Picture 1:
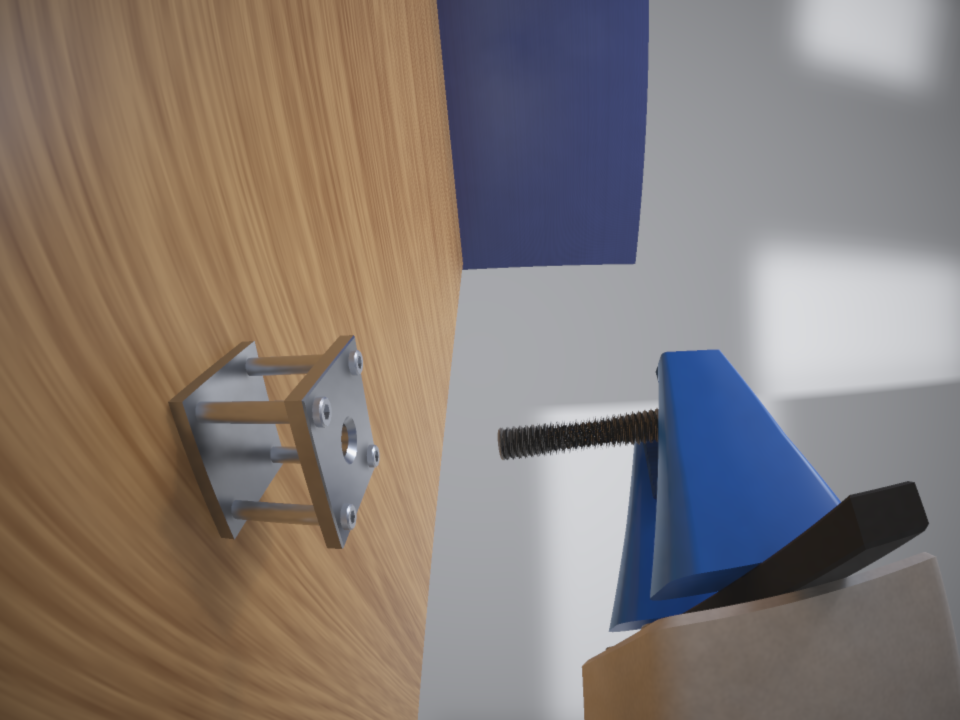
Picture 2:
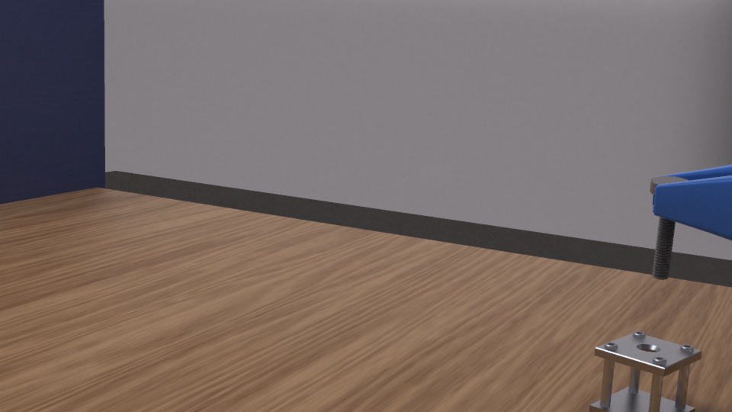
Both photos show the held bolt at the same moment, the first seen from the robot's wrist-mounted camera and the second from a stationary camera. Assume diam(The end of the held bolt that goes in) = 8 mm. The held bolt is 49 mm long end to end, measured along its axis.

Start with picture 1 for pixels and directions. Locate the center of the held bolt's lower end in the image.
(500, 444)
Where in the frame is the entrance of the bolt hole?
(349, 440)
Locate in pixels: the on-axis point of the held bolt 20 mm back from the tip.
(587, 434)
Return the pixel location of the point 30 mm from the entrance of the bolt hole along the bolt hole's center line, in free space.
(471, 438)
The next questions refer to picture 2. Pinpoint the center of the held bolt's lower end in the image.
(660, 276)
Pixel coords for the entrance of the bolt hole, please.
(648, 348)
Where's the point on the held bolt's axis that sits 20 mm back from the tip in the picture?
(665, 238)
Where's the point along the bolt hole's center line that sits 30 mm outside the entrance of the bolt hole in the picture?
(655, 289)
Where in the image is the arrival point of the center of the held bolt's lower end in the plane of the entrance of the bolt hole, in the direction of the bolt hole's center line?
(652, 348)
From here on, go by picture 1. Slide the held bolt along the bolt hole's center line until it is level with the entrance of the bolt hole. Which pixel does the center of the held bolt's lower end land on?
(348, 446)
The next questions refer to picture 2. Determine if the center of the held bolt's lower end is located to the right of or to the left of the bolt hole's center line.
right
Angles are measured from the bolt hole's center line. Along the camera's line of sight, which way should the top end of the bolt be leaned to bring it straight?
Away from the camera
